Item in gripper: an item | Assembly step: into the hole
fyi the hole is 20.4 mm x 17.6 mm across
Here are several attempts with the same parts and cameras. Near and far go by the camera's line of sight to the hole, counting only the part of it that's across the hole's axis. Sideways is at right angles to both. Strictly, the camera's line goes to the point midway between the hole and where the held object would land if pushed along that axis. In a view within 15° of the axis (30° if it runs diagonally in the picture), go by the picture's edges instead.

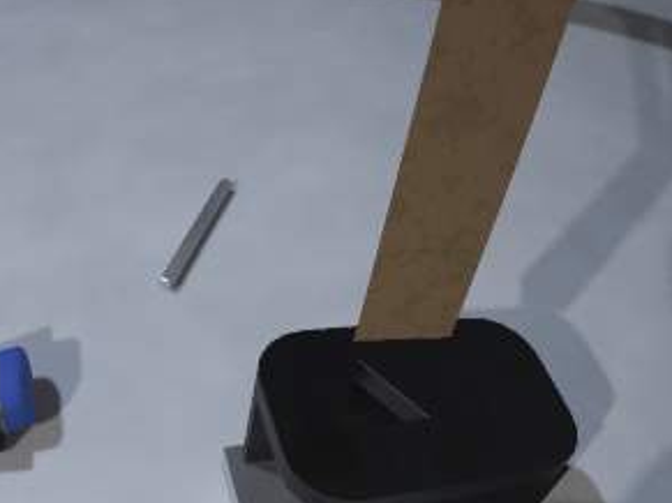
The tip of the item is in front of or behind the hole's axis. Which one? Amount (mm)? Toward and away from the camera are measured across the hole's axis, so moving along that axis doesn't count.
in front, 1.2 mm
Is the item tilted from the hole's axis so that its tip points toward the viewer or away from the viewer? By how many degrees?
toward, 1 deg
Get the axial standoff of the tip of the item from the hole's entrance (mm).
25.1 mm

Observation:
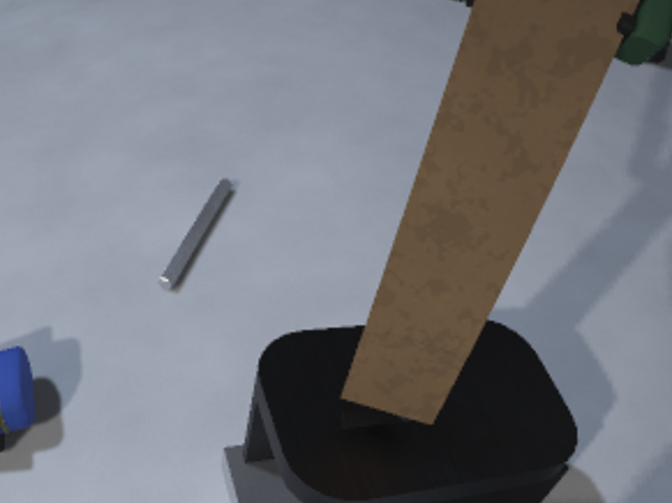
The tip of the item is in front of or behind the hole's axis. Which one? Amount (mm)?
in front, 2.6 mm
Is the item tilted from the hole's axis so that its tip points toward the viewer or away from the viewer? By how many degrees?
0 deg
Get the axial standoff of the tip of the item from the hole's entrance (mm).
7.2 mm

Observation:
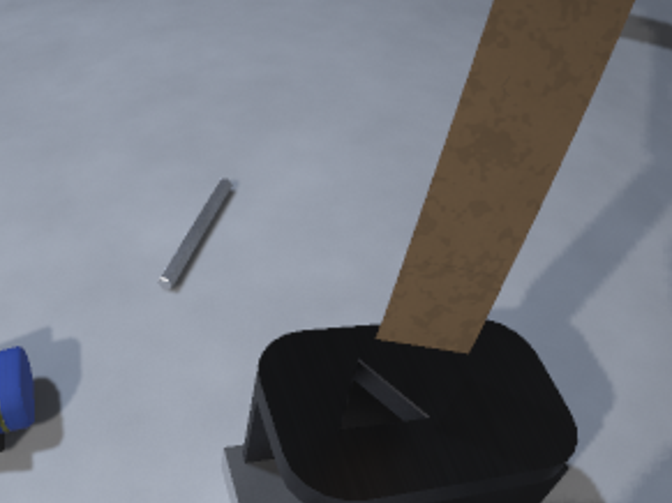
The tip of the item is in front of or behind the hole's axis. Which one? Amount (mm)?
behind, 6.5 mm
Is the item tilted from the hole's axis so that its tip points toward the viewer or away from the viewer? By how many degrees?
0 deg
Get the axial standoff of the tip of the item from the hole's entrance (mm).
18.9 mm

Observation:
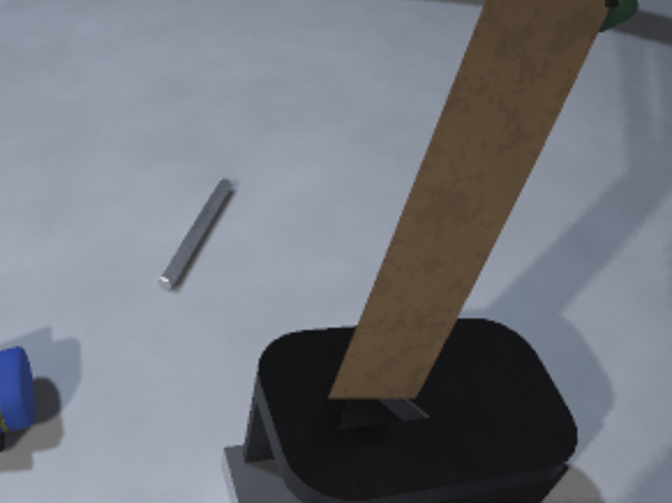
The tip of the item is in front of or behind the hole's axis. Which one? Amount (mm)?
in front, 2.0 mm
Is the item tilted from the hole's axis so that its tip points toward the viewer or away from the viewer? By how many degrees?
toward, 5 deg
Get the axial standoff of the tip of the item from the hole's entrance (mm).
7.6 mm

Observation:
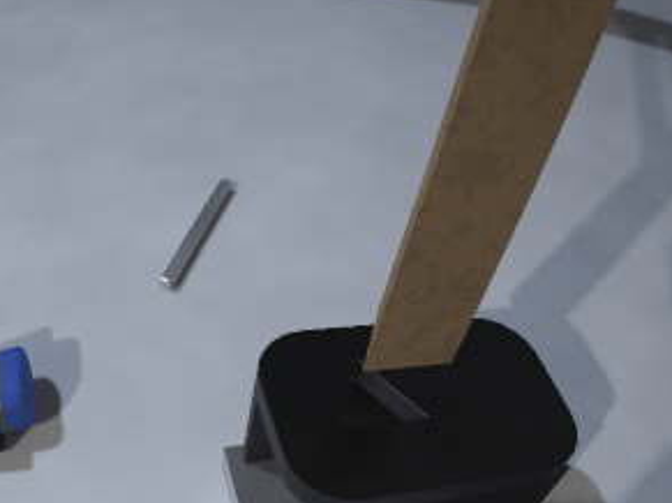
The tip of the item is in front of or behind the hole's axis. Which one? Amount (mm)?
0.0 mm
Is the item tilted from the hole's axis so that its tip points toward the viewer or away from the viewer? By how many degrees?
0 deg
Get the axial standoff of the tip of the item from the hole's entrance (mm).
17.6 mm

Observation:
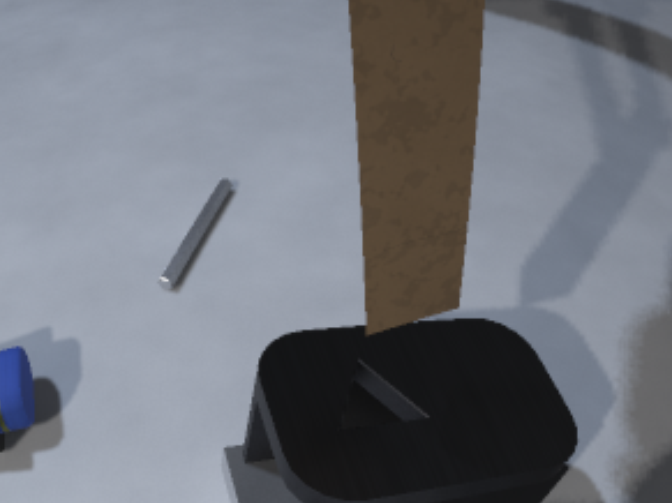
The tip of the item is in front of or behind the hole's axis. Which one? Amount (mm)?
behind, 4.5 mm
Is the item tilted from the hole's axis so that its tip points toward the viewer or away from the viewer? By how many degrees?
away, 9 deg
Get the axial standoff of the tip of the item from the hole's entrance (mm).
24.9 mm

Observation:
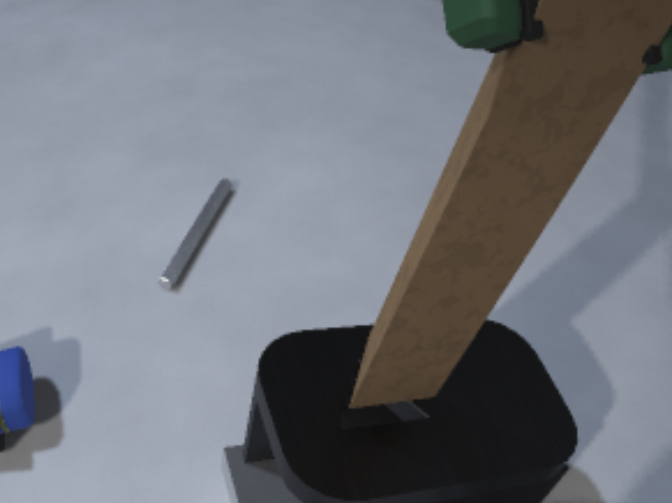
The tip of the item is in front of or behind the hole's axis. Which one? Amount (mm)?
0.0 mm
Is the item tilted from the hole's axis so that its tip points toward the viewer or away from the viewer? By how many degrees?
away, 8 deg
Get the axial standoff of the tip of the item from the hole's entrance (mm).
7.2 mm
